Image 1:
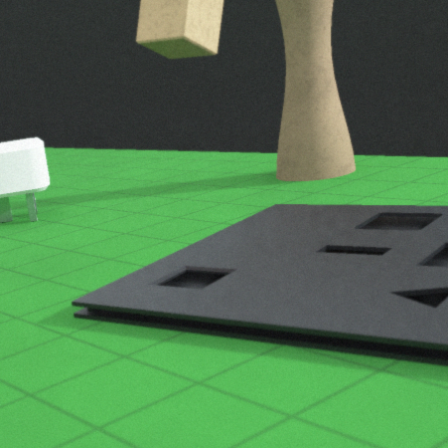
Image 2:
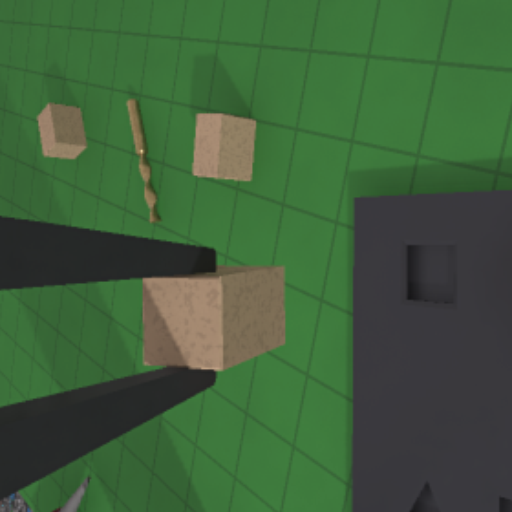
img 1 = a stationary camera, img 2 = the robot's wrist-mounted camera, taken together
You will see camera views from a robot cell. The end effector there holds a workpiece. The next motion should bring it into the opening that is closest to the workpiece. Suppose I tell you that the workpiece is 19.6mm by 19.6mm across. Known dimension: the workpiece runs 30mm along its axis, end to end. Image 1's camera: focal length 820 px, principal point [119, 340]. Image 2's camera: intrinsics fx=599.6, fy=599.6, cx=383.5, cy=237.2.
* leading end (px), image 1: [176, 49]
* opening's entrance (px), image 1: [192, 276]
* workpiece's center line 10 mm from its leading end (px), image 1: [180, 18]
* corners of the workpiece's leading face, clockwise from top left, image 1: [138, 43], [183, 38], [214, 54], [170, 59]
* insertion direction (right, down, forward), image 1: [0.14, 0.93, 0.34]
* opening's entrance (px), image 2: [428, 273]
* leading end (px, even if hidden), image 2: [251, 303]
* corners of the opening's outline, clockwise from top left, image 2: [405, 244], [452, 245], [452, 304], [405, 299]
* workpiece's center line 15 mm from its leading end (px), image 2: [218, 312]
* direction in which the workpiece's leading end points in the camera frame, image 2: [0.30, -0.02, 0.95]
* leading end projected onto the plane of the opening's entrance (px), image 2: [428, 285]
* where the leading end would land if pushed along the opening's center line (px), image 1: [202, 277]
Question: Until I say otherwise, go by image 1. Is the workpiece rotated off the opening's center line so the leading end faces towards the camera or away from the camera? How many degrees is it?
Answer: 17° towards
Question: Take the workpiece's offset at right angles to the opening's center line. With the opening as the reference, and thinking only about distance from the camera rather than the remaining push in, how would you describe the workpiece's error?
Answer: Closer to the camera than the target
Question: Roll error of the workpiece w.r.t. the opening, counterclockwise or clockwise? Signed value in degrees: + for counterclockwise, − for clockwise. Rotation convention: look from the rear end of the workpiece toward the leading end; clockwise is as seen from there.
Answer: 0
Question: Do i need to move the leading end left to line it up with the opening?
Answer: yes
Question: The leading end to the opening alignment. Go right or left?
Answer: left
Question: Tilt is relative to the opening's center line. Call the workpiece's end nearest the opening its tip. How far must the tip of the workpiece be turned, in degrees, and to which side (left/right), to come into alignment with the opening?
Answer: 14 degrees, right
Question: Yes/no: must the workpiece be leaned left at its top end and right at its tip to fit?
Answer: yes
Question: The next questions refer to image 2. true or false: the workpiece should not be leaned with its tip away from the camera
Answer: true
